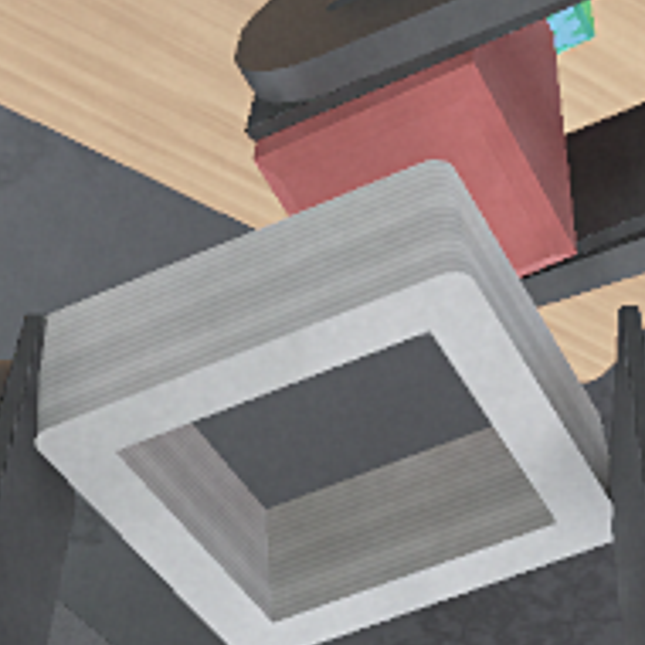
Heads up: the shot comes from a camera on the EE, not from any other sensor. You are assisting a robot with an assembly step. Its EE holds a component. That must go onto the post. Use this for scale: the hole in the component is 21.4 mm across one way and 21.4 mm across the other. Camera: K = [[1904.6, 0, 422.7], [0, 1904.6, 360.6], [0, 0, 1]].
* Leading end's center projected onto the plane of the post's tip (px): [341, 271]
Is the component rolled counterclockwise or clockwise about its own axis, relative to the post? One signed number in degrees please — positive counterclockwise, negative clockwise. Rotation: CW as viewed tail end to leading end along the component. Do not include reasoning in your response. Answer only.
-2
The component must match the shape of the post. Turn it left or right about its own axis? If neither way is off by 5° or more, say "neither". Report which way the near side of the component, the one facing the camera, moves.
neither
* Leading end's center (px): [333, 373]
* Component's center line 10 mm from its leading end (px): [345, 486]
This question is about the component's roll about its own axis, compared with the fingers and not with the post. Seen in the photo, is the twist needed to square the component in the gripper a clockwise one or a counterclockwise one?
It's a clockwise twist.
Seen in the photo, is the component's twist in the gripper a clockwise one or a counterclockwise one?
It's a counterclockwise twist.
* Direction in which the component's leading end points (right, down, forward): [-0.11, -0.73, 0.68]
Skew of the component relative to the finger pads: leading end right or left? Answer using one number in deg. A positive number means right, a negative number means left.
-6
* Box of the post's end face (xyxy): [280, 98, 550, 329]
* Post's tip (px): [417, 218]
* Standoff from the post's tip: 13 mm
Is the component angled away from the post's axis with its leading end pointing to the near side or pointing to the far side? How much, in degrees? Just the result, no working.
Near side, 11°
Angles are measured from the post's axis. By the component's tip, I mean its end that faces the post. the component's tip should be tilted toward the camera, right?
no
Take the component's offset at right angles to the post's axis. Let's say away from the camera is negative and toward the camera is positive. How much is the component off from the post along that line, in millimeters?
-5 mm
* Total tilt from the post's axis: 13°
